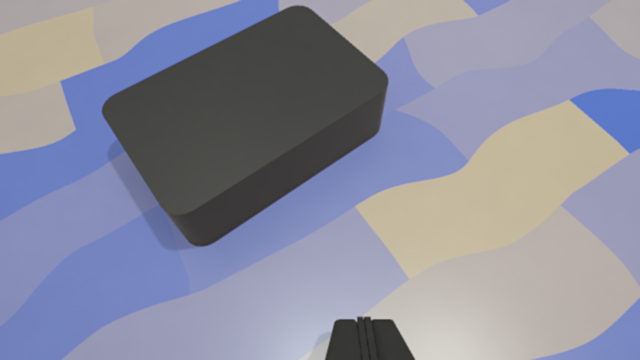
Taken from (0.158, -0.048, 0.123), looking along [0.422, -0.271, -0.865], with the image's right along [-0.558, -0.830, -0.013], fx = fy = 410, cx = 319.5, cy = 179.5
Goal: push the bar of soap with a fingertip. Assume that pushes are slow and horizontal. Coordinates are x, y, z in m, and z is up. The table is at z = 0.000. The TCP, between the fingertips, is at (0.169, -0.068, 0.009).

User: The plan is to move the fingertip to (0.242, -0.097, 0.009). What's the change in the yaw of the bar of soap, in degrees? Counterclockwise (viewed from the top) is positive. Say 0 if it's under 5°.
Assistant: 27

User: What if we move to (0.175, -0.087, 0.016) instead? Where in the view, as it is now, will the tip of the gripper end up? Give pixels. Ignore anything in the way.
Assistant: (408, 265)
